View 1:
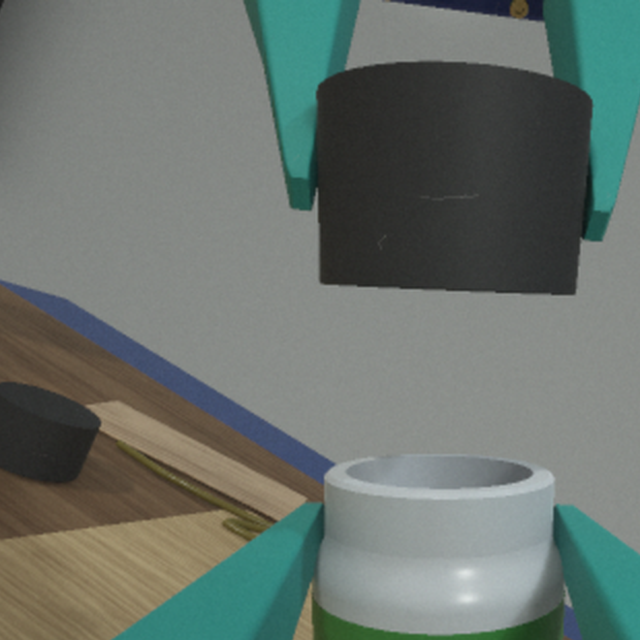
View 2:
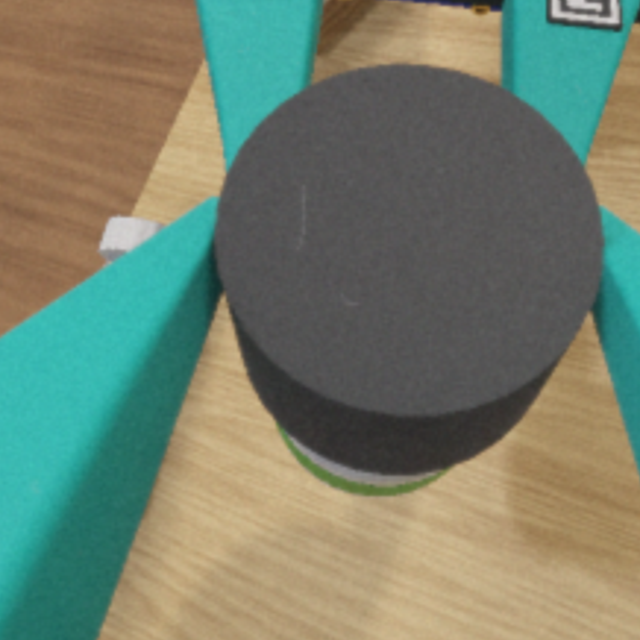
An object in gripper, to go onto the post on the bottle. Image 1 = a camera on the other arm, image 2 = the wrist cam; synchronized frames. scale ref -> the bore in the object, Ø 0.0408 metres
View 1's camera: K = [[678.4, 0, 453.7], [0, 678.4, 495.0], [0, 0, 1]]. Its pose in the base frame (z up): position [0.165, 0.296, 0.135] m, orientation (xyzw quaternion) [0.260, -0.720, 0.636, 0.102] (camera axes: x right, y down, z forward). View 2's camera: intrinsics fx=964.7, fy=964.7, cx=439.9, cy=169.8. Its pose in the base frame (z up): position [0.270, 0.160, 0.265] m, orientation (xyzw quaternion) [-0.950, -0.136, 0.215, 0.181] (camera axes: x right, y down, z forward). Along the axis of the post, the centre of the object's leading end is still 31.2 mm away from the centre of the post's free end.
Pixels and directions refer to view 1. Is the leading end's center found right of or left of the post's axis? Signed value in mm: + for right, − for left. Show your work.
Leading end at (448, 289), post at (439, 470)
Gap along the axis ≈ 31.2 mm
Pushed straight on, it lands at (446, 465)
Its miss has a component of 6.5 px right
Scale that way ≈ 5.52 px/mm
Offset = 6.5 / 5.52 = 1.2 mm
Answer: 1.2
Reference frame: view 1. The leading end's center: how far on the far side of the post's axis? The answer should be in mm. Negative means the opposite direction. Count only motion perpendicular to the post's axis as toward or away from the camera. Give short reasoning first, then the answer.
View 1: leading end at (448, 289), post at (439, 470)
View 2: leading end at (398, 314), post at (394, 332)
Let g be the gap along the axis, d the offset away from view 1's camera, and s the offset to the right in view 1
s ≈ 1.2 mm
In view 1 it looks 31.7 mm out along the axis: 0.98 g + 0.17 d = 31.7
In view 2 it looks 2.6 mm out along the axis: 0.26 g - 0.95 d - 0.18 s = 2.6
Solving: g = 31.4 mm, d = 5.6 mm
Answer: 5.6
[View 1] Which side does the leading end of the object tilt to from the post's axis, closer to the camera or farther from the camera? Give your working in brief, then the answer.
If it were straight, the object would be seen about 95° from end-on
It's seen about 90° from end-on
Its tail end leans 95 - 90 = 5° closer to the camera, so its leading end points farther from the camera
Answer: farther
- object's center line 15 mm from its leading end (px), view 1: (451, 196)
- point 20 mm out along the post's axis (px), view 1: (440, 354)
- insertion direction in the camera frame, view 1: [-0.01, 0.98, 0.21]
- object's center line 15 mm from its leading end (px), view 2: (405, 271)
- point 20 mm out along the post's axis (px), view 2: (403, 299)
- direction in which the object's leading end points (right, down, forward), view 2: [-0.09, 0.49, 0.87]
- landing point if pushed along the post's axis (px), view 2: (384, 364)
